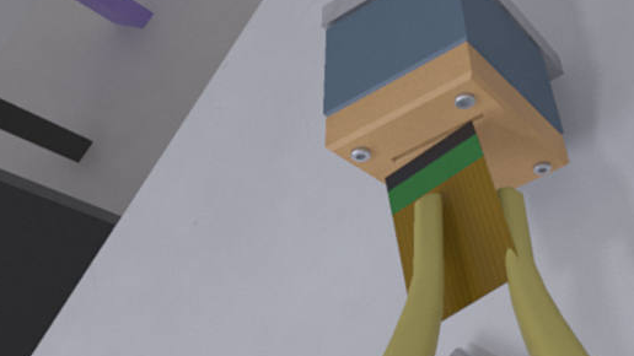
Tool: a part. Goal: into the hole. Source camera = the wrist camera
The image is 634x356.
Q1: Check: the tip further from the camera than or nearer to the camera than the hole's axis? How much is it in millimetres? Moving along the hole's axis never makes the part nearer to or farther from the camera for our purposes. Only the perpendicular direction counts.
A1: Nearer, 3.4 mm
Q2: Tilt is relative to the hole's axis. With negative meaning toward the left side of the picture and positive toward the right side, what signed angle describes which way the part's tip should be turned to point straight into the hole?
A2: +7°
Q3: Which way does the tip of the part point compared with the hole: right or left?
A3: Left
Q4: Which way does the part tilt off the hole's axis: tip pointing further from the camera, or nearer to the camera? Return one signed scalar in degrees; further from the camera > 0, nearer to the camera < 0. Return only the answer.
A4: 5
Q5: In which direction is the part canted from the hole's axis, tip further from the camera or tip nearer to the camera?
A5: Further
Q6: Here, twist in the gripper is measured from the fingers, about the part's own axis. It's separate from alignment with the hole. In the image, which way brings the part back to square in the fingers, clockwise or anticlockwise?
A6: clockwise
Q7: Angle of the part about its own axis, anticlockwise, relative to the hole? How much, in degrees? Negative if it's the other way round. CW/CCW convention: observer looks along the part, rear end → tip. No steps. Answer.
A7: 0
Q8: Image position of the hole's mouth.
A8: x=437, y=139
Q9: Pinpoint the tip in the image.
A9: x=427, y=149
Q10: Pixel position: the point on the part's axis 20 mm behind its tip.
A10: x=448, y=227
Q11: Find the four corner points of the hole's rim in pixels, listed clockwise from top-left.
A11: x=391, y=159, x=482, y=114, x=486, y=117, x=395, y=162
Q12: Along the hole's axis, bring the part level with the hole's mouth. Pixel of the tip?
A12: x=425, y=131
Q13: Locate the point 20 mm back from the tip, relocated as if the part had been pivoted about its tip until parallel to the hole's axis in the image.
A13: x=436, y=234
